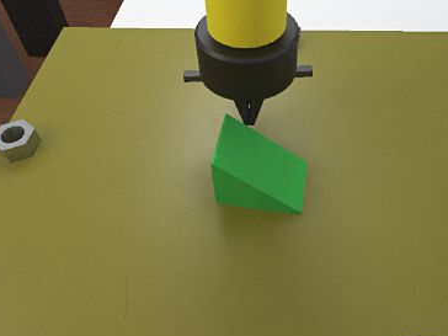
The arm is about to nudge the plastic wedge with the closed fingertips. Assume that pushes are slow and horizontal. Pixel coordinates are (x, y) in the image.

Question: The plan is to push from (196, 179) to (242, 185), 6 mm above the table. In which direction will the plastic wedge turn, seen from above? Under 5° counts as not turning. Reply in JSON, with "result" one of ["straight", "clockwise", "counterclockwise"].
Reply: {"result": "counterclockwise"}
